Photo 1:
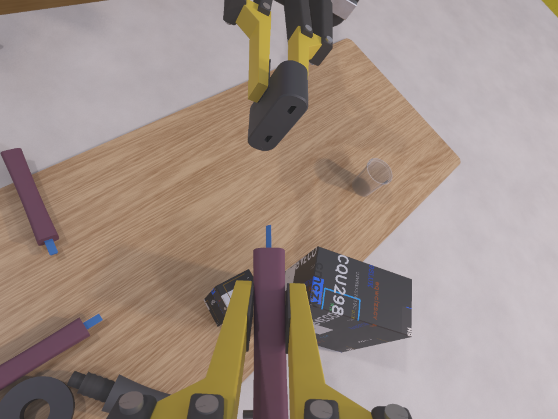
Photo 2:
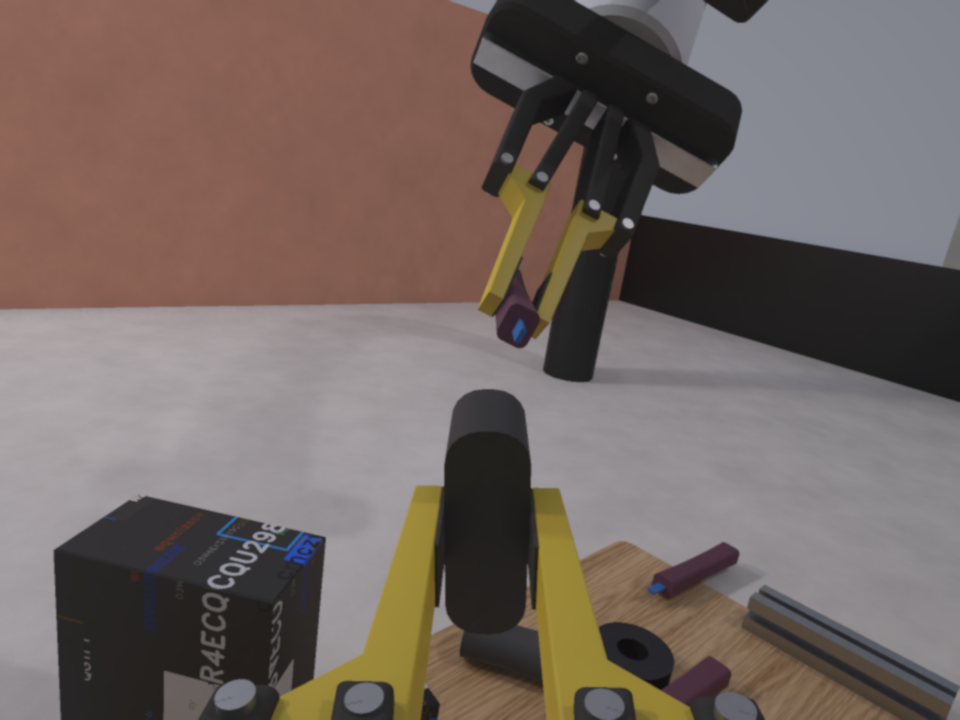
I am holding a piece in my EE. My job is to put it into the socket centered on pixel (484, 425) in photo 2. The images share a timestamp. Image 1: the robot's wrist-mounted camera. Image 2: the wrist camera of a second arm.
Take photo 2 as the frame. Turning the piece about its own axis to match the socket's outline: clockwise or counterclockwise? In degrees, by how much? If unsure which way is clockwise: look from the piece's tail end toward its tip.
27° clockwise
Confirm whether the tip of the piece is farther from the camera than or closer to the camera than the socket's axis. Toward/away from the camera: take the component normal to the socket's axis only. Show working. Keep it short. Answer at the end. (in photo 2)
Photo 2: tip at (521, 335), socket at (484, 425)
Photo 1: tip at (268, 227), socket at (291, 109)
Let g be the gap along the axis, d the offset away from photo 2's camera, and s the offset to the right in photo 2
s ≈ 10.7 mm
In photo 2 it looks 28.2 mm out along the axis: 0.4 g - 0.91 d + 0.09 s = 28.2
In photo 1 it looks 43.1 mm out along the axis: 0.72 g + 0.57 d - 0.39 s = 43.1
Solving: g = 66.3 mm, d = -0.8 mm
Answer: Closer
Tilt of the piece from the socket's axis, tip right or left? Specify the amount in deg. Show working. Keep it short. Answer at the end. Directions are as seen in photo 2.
Tip at (521, 335)
50 mm back along its center line: (510, 298)
If it were straight, that would be at (515, 300)
The difference has a component of 5.3 px left
At about 2.61 px/mm, that's 5.3 / 2.61 = 2.0 mm
Its tail end leans asin(2.0 / 50) = 2° that way, so its tip points right
Answer: 2° right
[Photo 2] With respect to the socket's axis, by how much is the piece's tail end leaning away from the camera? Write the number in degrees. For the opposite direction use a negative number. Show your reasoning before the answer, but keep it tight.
Tip at (521, 335)
50 mm back along its center line: (510, 298)
If it were straight, that would be at (515, 300)
The difference has a component of 2.2 px closer to the camera
At about 2.55 px/mm, that's 2.2 / 2.55 = 0.9 mm
Its tail end leans asin(0.9 / 50) = 1° that way, so its tip points farther from the camera
Answer: -1
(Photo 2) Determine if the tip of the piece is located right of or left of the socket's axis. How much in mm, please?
10.7 mm right
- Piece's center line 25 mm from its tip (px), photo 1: (269, 292)
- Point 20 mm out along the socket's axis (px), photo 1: (291, 142)
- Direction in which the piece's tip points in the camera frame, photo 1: [-0.02, -0.88, 0.48]
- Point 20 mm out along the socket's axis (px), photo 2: (485, 393)
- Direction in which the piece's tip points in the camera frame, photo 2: [0.02, 0.33, -0.94]
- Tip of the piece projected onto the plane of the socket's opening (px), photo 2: (533, 419)
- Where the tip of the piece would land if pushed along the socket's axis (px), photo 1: (273, 99)
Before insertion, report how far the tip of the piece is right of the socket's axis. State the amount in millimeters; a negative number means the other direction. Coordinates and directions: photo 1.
-8.6
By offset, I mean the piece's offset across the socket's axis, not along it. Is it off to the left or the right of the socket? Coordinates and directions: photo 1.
left
